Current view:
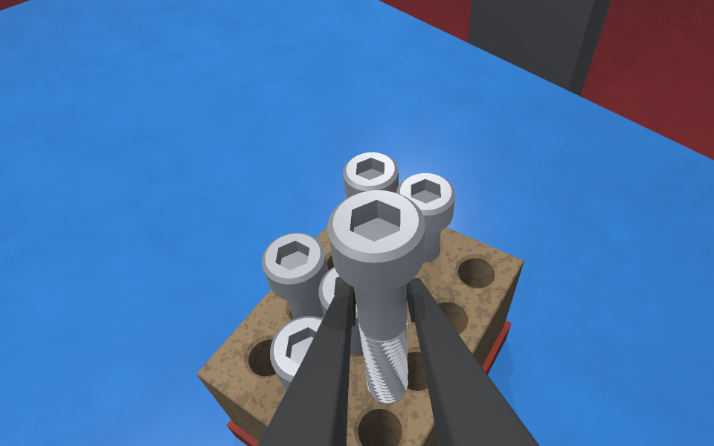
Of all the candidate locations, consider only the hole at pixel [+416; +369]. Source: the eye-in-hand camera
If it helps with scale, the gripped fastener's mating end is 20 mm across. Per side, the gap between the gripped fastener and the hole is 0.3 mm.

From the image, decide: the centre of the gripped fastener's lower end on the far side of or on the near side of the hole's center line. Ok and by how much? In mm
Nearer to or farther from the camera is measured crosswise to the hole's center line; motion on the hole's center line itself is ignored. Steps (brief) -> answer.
Tip at (387, 385), hole at (416, 369)
Gap along the axis ≈ 0.5 mm
Pushed straight in, it lands at (387, 385)
Its miss has a component of 16.9 px to the near side
Scale that way ≈ 1.94 px/mm
Offset = 16.9 / 1.94 = 8.7 mm
Final answer: Near side, 8.7 mm
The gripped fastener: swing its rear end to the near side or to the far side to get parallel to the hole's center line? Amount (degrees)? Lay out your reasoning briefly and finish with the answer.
Tip at (387, 385)
50 mm back along its center line: (383, 333)
If it were straight, that would be at (384, 337)
The difference has a component of 4.3 px to the far side
At about 2.19 px/mm, that's 4.3 / 2.19 = 2.0 mm
Its rear end leans asin(2.0 / 50) = 2° that way, so its tip points to the near side
Final answer: Near side, 2°
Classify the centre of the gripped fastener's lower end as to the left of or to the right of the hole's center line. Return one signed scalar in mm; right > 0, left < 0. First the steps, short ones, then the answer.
Tip at (387, 385), hole at (416, 369)
Gap along the axis ≈ 0.5 mm
Pushed straight in, it lands at (387, 385)
Its miss has a component of 29.3 px left
Scale that way ≈ 2.02 px/mm
Offset = 29.3 / 2.02 = 14.5 mm
Final answer: -14.5
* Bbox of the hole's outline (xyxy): [396, 350, 437, 389]
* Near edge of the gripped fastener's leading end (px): (387, 403)
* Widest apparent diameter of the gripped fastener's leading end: 37 px
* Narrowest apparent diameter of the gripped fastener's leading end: 35 px
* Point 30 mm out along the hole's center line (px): (417, 341)
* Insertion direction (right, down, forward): [0.07, 0.65, 0.76]
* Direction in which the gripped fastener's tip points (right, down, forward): [0.08, 0.68, 0.73]
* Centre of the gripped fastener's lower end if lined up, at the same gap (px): (416, 368)
